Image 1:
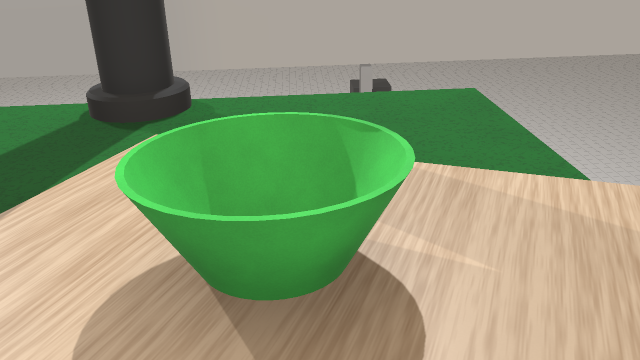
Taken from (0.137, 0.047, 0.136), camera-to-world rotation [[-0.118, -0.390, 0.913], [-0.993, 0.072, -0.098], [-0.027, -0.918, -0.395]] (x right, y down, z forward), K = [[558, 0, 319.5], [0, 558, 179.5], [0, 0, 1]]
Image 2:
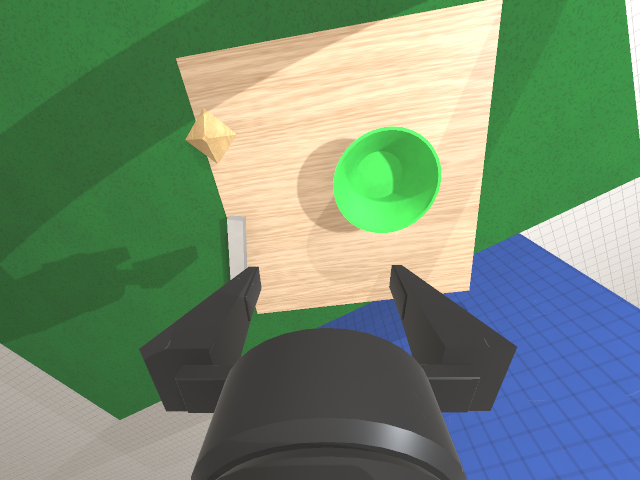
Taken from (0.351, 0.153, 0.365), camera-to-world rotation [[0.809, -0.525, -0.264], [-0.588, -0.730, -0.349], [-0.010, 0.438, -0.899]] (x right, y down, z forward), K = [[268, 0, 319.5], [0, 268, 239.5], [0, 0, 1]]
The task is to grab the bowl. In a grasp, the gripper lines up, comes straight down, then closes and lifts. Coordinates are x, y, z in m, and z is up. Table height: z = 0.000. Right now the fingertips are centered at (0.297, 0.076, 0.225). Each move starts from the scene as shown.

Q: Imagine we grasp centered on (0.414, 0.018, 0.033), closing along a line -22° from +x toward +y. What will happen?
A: It swings in the fingers, since they grip too far from its center of mass.

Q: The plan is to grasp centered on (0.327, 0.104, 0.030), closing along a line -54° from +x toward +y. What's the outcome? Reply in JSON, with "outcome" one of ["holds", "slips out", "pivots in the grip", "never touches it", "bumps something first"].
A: {"outcome": "pivots in the grip"}
